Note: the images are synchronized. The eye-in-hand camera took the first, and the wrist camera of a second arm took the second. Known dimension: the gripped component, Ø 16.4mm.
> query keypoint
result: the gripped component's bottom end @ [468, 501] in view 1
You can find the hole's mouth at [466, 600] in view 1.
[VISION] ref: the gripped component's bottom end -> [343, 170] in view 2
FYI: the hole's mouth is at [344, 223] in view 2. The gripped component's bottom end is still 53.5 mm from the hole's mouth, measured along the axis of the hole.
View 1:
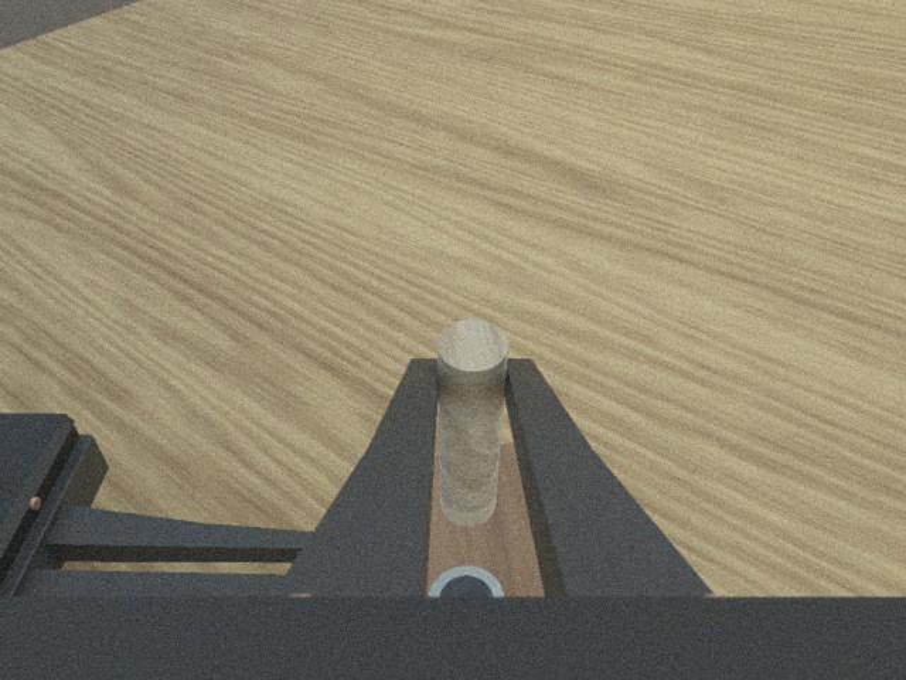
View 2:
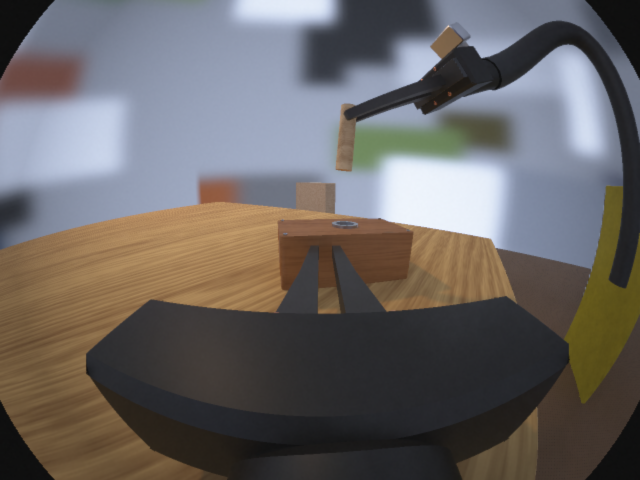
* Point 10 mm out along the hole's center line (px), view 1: [465, 585]
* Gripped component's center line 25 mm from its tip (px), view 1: [469, 453]
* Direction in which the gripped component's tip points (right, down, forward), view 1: [0.00, 0.68, 0.73]
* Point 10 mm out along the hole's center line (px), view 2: [345, 213]
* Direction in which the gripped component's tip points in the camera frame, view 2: [-0.09, 0.97, 0.22]
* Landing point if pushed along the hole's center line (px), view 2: [342, 222]
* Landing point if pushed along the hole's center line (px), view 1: [473, 593]
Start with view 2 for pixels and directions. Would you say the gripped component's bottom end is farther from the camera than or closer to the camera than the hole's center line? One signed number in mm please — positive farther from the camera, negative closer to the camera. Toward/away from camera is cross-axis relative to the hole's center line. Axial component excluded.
2.2
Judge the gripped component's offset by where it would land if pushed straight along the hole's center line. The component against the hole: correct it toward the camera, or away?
toward the camera
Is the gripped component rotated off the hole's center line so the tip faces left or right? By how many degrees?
4 degrees left
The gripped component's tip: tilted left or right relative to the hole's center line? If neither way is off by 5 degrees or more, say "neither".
neither
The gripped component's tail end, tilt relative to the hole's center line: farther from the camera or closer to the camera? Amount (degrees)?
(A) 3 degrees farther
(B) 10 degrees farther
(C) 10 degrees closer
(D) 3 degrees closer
A
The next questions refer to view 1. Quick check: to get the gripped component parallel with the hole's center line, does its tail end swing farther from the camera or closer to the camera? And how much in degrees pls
5 degrees farther
